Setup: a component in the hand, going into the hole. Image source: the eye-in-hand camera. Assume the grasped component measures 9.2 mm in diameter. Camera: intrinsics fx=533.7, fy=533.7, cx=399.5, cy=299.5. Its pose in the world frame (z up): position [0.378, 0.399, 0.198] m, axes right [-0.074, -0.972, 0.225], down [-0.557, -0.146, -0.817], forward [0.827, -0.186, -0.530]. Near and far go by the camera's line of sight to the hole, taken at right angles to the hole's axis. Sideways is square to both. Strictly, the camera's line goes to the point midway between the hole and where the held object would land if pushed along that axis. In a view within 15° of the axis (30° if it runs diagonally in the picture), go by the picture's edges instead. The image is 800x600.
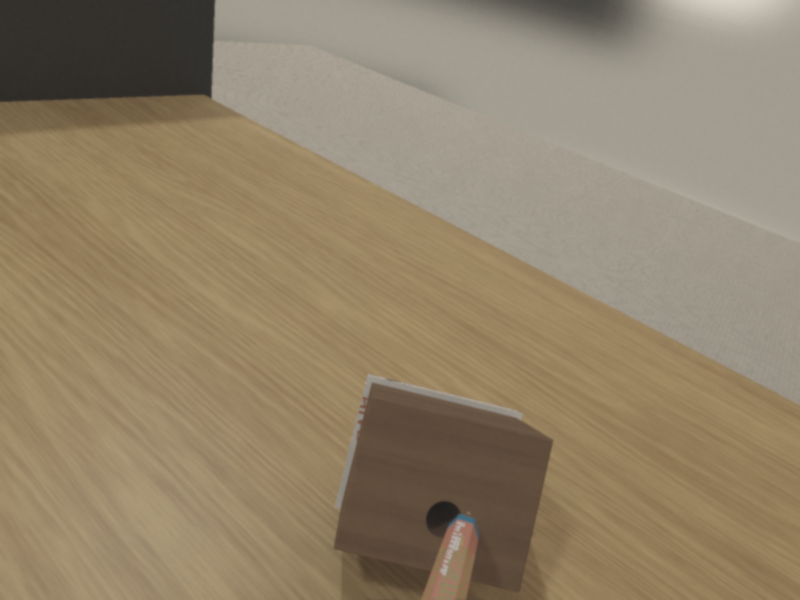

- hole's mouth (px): (444, 519)
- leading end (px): (468, 513)
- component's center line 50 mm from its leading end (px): (447, 586)
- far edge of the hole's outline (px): (451, 536)
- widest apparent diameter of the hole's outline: 38 px
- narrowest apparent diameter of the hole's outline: 36 px
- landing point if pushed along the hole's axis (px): (463, 504)
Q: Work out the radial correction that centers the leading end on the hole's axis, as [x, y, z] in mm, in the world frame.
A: [-2.7, 5.9, -5.2]
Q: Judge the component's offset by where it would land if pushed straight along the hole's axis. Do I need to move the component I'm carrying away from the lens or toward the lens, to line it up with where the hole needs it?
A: I need to move it away from the lens.
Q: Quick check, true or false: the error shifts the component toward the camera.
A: True
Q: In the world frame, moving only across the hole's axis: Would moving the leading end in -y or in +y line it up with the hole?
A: +y
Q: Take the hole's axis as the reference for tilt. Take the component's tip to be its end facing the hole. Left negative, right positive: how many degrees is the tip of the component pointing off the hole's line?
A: 14°
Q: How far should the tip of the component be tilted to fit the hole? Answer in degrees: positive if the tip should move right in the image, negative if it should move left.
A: -14°
